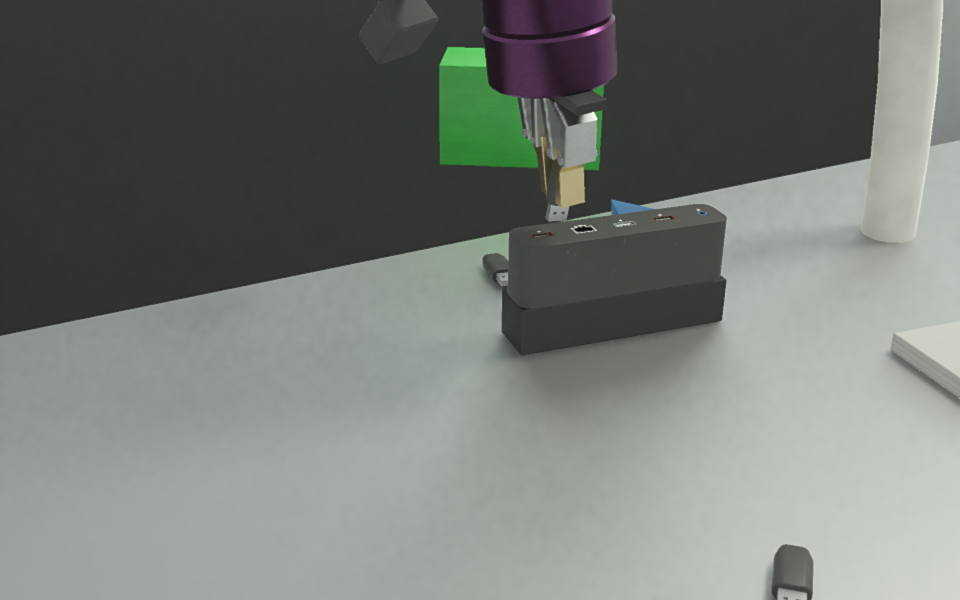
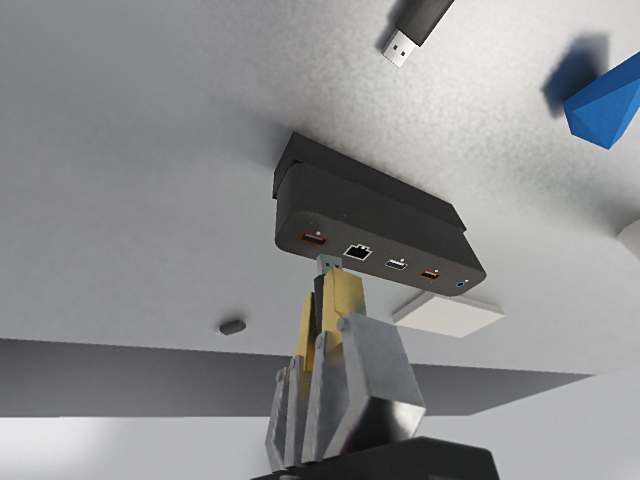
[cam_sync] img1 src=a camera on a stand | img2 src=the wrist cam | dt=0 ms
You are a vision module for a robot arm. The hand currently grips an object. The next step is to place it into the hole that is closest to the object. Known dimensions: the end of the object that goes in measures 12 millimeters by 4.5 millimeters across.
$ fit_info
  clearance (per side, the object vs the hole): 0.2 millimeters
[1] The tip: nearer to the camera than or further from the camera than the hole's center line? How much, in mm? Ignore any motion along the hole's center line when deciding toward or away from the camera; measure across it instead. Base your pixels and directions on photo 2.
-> 4.4 mm further

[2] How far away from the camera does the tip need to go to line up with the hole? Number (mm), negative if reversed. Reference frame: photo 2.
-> -4.4

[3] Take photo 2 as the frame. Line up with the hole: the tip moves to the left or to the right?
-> Left

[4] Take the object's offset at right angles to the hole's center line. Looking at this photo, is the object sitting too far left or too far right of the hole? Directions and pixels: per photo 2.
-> It's sitting too far right.

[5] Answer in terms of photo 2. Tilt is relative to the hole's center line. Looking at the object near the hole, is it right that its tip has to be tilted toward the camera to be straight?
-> No

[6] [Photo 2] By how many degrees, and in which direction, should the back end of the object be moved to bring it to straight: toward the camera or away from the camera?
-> 10°, toward the camera

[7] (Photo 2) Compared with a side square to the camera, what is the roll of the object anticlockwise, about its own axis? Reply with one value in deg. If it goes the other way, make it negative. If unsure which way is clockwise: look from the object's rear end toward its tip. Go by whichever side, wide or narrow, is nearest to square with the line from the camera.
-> -33

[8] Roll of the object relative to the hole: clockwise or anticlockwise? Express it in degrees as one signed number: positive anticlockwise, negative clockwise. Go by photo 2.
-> 0
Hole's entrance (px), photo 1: [542, 235]
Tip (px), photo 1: [555, 219]
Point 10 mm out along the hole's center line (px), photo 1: [543, 219]
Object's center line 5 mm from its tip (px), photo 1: [557, 212]
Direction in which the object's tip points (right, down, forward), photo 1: [-0.14, 0.83, 0.54]
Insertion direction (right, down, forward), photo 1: [-0.01, 0.90, 0.44]
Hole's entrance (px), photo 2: [313, 239]
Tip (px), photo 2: [329, 257]
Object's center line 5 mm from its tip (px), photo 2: [329, 266]
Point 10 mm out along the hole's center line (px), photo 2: [314, 254]
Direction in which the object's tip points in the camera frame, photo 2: [-0.06, -0.84, 0.53]
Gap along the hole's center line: 9.1 mm
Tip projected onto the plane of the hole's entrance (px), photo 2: [327, 243]
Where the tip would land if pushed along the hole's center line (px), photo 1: [555, 233]

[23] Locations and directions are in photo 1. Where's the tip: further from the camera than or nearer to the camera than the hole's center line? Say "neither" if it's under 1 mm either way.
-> Further

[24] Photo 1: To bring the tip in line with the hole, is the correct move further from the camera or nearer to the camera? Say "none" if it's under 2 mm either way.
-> Nearer
